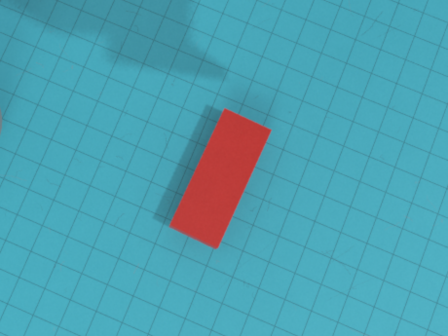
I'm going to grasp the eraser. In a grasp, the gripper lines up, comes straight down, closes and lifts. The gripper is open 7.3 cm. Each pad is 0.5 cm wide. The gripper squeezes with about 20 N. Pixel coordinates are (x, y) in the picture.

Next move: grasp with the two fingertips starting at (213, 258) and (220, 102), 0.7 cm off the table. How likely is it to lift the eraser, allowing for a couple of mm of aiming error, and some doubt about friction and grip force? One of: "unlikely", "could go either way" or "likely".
could go either way
